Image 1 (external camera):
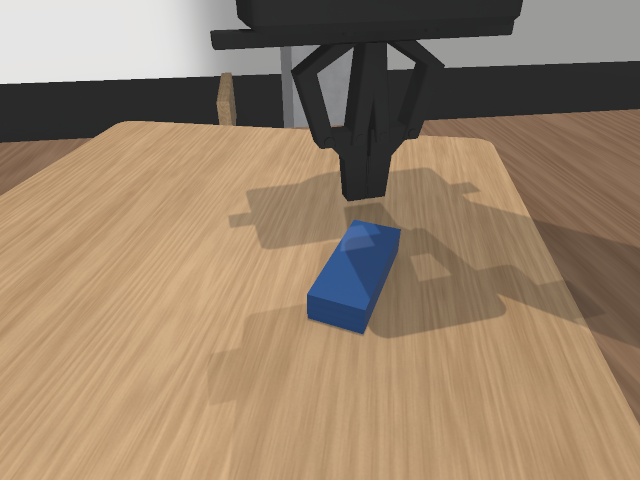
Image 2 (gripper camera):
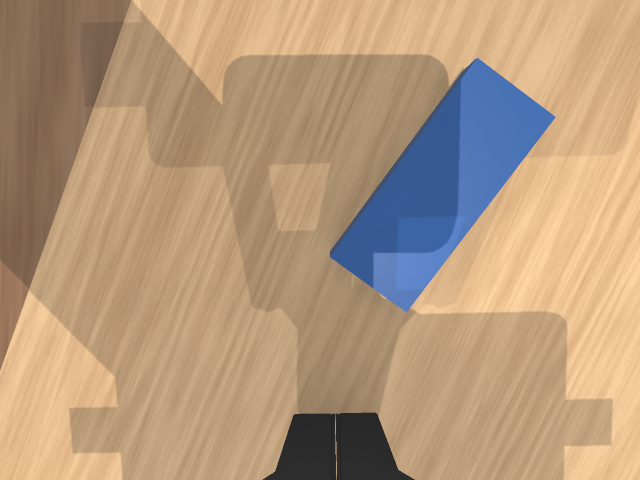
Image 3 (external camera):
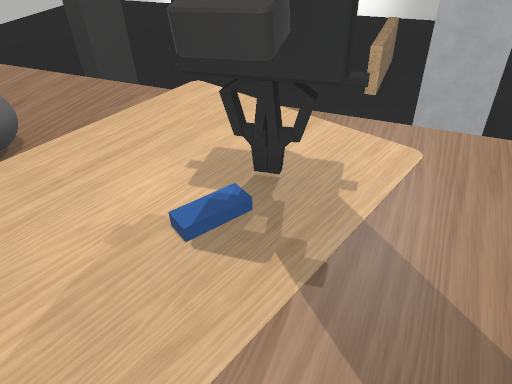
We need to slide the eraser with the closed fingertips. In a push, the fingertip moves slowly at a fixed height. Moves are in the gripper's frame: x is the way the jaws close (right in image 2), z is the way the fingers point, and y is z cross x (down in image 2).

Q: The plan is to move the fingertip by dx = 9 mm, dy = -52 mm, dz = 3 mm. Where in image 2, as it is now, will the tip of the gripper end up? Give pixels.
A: (368, 218)

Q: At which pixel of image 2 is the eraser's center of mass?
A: (434, 188)

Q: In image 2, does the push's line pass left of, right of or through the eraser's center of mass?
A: Left of it

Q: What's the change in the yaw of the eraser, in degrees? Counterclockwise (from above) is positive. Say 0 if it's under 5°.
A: -9

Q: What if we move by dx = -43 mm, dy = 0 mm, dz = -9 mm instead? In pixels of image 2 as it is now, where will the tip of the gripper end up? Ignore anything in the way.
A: (148, 457)

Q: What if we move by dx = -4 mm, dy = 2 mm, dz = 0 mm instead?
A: (320, 439)
